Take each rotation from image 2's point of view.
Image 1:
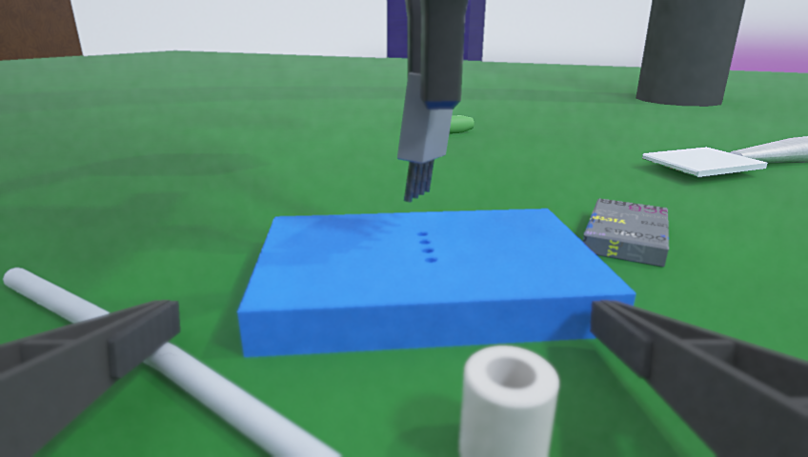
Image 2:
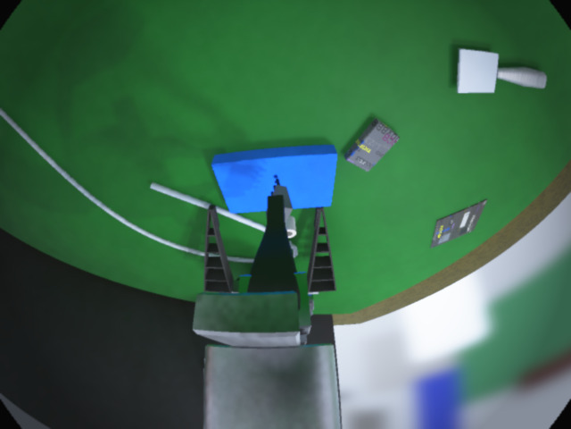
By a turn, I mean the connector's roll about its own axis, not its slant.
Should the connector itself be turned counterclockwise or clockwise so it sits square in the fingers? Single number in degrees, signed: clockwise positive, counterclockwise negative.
-25
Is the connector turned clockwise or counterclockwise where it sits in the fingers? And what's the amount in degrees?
clockwise, 25°
